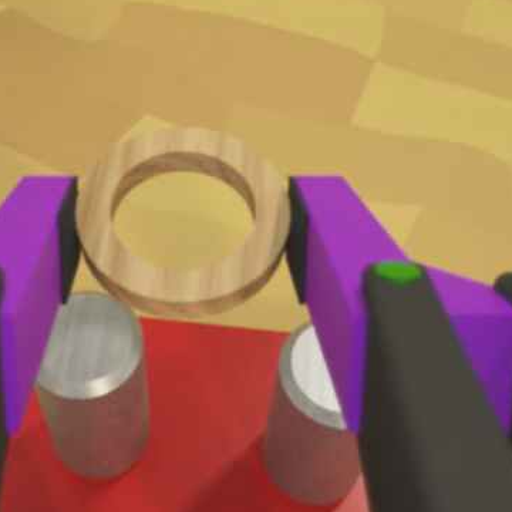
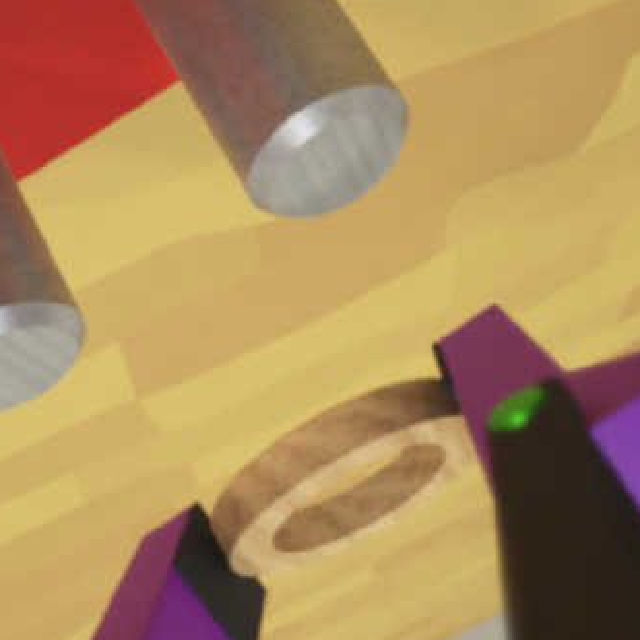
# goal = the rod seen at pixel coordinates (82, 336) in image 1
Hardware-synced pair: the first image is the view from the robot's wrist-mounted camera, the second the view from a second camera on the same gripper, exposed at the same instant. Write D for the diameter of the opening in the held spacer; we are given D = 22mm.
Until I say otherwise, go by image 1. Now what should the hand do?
Move the held spacer 18 mm left and 2 mm toward the camera. Then guide it straight on.
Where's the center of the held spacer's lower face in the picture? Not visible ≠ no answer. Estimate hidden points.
(183, 227)
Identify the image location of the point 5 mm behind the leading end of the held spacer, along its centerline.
(183, 208)
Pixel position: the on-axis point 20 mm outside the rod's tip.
(71, 278)
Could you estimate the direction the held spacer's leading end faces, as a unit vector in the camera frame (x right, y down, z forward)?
[0.00, 0.63, 0.78]
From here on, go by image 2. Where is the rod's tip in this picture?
(338, 167)
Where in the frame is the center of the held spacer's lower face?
(338, 461)
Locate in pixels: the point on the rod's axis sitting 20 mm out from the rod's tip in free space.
(422, 300)
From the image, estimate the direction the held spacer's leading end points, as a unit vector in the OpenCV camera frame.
[-0.47, -0.81, 0.36]
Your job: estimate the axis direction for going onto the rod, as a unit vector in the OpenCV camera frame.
[-0.47, -0.81, 0.36]
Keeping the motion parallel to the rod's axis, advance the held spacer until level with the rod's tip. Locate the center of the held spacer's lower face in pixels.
(228, 265)
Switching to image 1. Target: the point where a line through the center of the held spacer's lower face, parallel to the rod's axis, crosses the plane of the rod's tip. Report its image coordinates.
(183, 317)
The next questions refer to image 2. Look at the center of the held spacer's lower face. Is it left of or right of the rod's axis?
left
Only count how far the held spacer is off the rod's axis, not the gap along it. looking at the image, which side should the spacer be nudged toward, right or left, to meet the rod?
right
